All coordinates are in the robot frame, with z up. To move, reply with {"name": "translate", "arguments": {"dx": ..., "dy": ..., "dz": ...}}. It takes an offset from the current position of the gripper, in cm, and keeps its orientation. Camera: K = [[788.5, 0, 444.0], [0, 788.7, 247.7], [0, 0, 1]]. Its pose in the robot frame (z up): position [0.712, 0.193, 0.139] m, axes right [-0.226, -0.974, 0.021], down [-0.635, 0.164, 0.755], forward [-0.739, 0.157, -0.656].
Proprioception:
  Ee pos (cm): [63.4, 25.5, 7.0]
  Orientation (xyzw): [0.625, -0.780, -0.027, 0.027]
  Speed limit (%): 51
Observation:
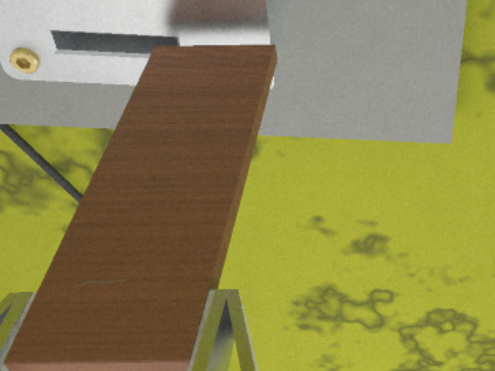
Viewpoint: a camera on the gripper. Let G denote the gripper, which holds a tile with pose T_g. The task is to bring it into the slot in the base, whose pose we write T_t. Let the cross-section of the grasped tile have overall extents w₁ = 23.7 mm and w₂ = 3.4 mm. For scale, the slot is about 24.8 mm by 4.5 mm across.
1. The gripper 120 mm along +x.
{"name": "translate", "arguments": {"dx": 12.0, "dy": 0.0, "dz": 0.0}}
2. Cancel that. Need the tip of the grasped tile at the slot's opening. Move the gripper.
{"name": "translate", "arguments": {"dx": 0.4, "dy": 2.1, "dz": -0.4}}
